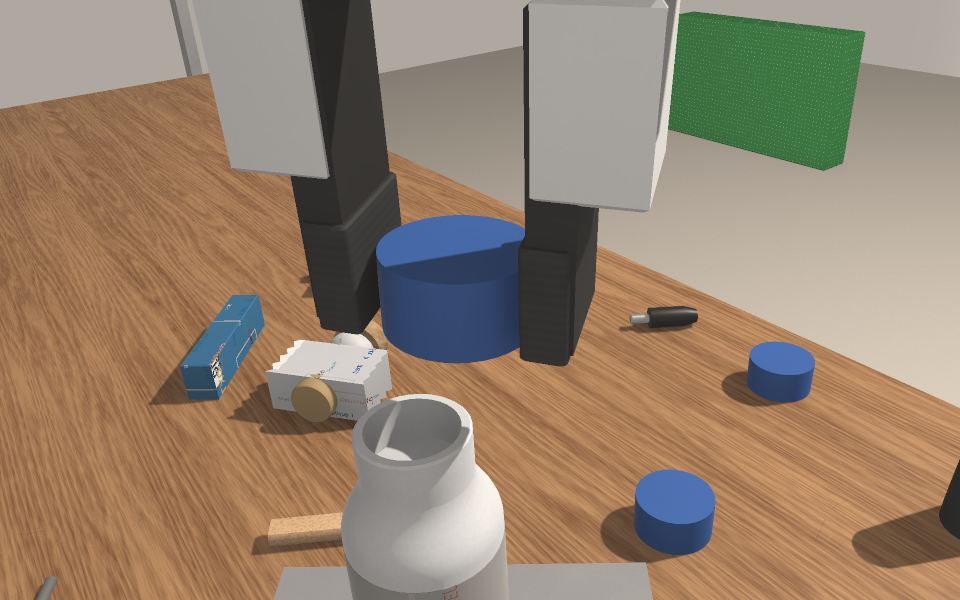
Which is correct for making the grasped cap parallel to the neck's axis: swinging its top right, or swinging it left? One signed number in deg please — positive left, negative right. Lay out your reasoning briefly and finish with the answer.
Leading end at x=460, y=321
10 mm back along its center line: x=458, y=276
If it were straight, that would be at x=456, y=276
The difference has a component of 2.1 px right
At about 5.19 px/mm, that's 2.1 / 5.19 = 0.4 mm
Its top leans asin(0.4 / 10) = 2° that way, so its leading end points left
So: 2
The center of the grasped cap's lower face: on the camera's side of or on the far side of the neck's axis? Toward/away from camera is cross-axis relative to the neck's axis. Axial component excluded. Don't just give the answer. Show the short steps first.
Leading end at x=460, y=321, neck at x=412, y=427
Gap along the axis ≈ 23.8 mm
Pushed straight on, it lands at x=467, y=418
Its miss has a component of 3.8 px away from the camera
Scale that way ≈ 2.88 px/mm
Offset = 3.8 / 2.88 = 1.3 mm
So: far side
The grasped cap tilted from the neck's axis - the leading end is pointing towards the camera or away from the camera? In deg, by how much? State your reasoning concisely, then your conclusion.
Leading end at x=460, y=321
10 mm back along its center line: x=458, y=276
If it were straight, that would be at x=456, y=276
The difference has a component of 0.3 px towards the camera
At about 2.33 px/mm, that's 0.3 / 2.33 = 0.1 mm
Its top leans asin(0.1 / 10) = 1° that way, so its leading end points away from the camera
So: away, 1°
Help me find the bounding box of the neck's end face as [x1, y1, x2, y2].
[353, 394, 469, 466]
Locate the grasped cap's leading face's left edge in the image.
x=382, y=326
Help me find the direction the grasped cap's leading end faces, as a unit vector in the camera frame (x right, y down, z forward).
[0.01, 0.88, 0.48]
